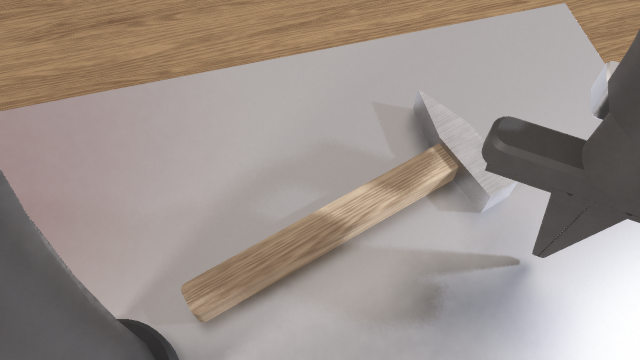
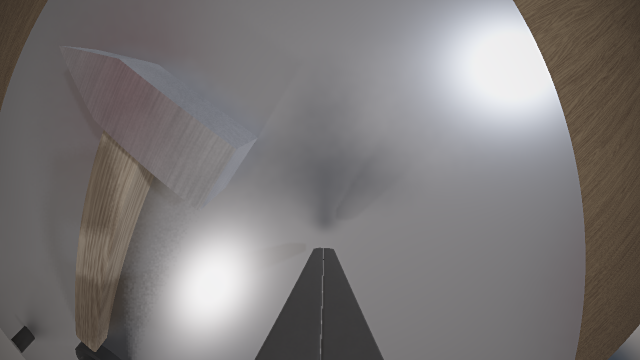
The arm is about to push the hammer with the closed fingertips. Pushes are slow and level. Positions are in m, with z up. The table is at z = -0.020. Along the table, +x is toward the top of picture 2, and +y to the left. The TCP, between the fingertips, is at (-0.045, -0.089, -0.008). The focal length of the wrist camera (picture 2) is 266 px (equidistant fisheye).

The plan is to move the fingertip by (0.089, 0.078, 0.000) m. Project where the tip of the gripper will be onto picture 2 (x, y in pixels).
(148, 57)

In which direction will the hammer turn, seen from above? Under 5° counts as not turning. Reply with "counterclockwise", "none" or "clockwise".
counterclockwise
